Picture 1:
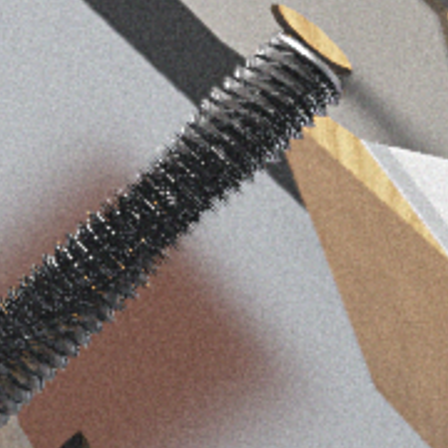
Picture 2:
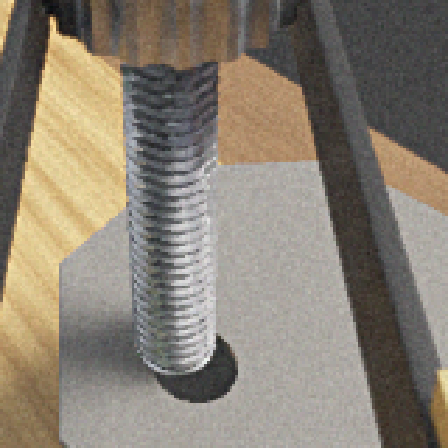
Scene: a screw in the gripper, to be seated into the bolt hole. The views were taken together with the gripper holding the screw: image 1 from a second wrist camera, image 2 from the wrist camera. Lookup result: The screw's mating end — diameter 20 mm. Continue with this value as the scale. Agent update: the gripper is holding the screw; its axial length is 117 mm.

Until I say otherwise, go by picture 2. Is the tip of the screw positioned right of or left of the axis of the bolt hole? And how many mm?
left, 5 mm

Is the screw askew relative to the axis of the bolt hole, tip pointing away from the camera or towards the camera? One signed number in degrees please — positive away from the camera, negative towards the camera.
0

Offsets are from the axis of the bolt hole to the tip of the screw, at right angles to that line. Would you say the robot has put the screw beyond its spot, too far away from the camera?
Yes

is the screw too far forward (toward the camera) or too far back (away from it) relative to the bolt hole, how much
too far back, 4 mm
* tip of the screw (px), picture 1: (310, 62)
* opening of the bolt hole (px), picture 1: (309, 39)
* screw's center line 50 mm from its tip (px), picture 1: (139, 227)
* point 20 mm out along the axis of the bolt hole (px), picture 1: (239, 107)
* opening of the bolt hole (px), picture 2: (194, 363)
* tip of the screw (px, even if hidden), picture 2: (173, 342)
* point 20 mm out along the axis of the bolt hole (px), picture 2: (194, 307)
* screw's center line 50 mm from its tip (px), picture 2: (171, 192)
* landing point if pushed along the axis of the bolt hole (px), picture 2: (173, 347)
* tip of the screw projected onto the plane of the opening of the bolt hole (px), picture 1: (317, 55)
